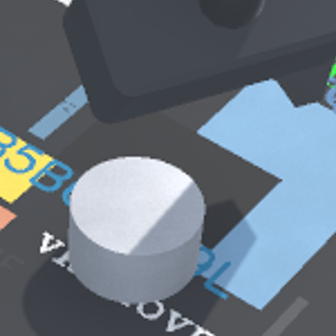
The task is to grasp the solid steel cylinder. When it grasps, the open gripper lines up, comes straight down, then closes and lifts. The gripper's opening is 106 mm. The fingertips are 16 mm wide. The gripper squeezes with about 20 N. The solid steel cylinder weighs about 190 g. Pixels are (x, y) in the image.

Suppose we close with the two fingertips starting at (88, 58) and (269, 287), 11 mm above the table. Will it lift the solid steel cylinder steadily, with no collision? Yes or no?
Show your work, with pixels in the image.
Way in: clear.
The fingers overlap it by 10 mm from their tips.
They only catch its edge, so the first finger pushes it aside.
Answer: No
